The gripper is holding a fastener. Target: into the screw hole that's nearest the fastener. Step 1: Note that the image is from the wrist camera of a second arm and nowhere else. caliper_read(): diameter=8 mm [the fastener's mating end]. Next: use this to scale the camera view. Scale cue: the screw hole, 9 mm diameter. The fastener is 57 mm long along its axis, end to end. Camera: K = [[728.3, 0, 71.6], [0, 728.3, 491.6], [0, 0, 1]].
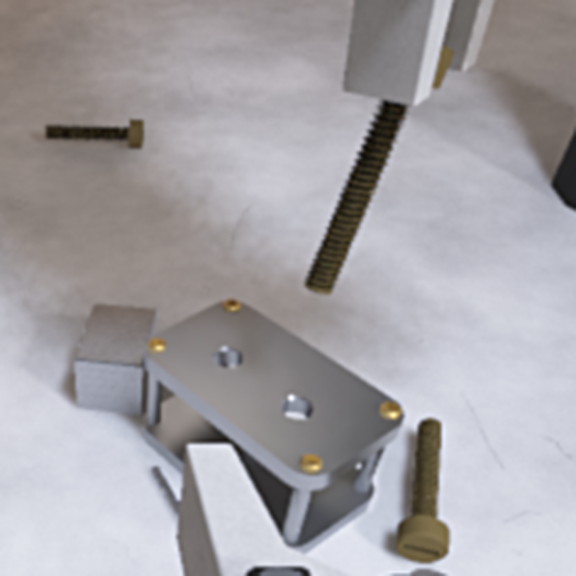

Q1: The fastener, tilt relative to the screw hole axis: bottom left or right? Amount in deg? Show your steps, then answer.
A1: Bottom at x=317, y=289
30 mm back along its center line: x=367, y=169
If it were straight, that would be at x=343, y=177
The difference has a component of 22.1 px right
At about 4.46 px/mm, that's 22.1 / 4.46 = 5.0 mm
Its upper end leans asin(5.0 / 30) = 10° that way, so its bottom points left
Final answer: 10 degrees left

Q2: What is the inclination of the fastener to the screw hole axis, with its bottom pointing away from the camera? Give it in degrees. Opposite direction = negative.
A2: -19
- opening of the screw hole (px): x=297, y=407
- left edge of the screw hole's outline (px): x=282, y=404
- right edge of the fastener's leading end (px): x=331, y=293
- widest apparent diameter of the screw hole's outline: 31 px
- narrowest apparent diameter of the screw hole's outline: 20 px
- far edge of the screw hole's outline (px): x=299, y=397
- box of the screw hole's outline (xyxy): [282, 397, 312, 417]
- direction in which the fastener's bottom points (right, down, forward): [-0.21, 0.79, 0.57]
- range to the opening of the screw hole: 23.2 cm
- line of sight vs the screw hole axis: 48 degrees
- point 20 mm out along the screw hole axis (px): x=310, y=355
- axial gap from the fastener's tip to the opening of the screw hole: 40.8 mm
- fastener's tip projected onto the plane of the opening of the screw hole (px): x=290, y=403
